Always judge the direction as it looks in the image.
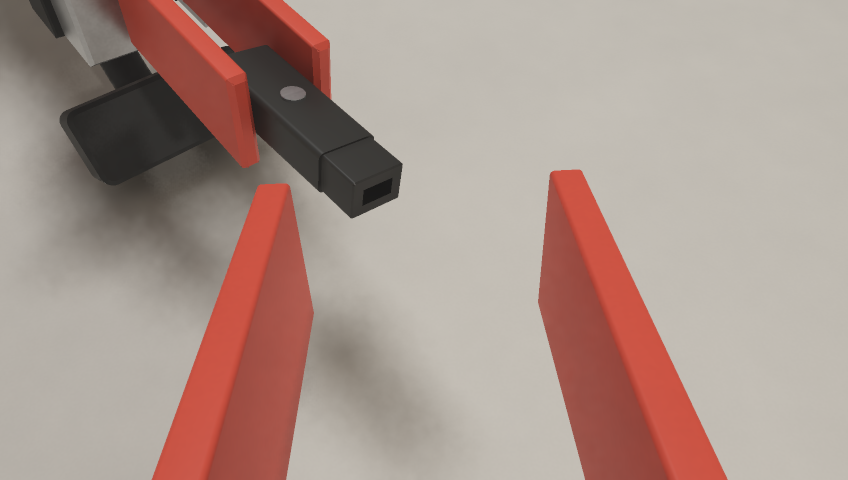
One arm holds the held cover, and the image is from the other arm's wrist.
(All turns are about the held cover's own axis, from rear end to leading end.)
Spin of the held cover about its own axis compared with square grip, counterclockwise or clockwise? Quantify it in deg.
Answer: Clockwise, 7°
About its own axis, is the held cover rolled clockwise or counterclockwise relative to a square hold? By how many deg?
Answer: Clockwise, 7°
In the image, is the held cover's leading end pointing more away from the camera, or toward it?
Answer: Toward
